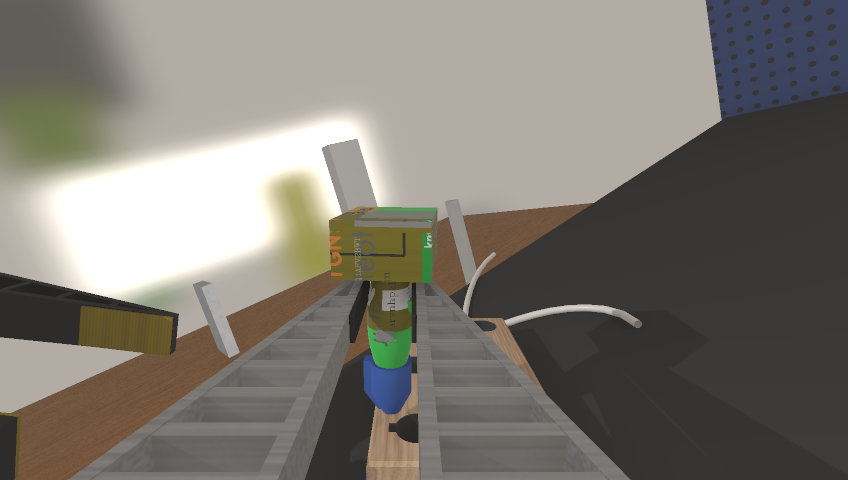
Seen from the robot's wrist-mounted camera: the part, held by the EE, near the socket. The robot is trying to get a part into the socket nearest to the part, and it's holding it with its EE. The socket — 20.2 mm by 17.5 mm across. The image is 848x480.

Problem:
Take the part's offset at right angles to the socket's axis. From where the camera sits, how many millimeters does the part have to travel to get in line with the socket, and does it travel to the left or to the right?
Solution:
10.5 mm, to the right
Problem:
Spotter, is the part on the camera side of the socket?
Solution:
No
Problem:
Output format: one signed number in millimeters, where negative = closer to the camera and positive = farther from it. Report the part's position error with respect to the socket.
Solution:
3.2
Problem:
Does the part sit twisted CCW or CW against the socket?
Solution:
It sits twisted 6° CW.
